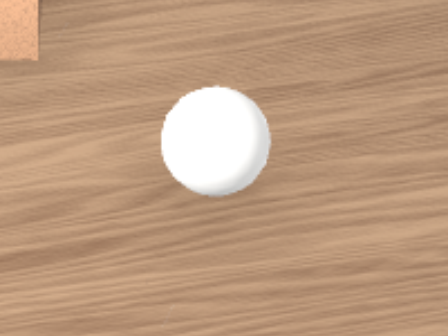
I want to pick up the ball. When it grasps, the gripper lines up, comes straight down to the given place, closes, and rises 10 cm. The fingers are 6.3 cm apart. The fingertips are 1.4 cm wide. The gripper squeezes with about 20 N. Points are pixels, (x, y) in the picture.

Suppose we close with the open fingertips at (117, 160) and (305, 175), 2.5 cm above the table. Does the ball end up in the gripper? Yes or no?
No
